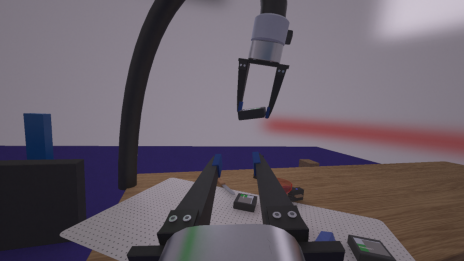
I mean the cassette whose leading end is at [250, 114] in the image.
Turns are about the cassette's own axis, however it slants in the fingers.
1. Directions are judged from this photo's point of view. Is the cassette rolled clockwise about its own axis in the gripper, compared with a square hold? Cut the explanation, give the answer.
No
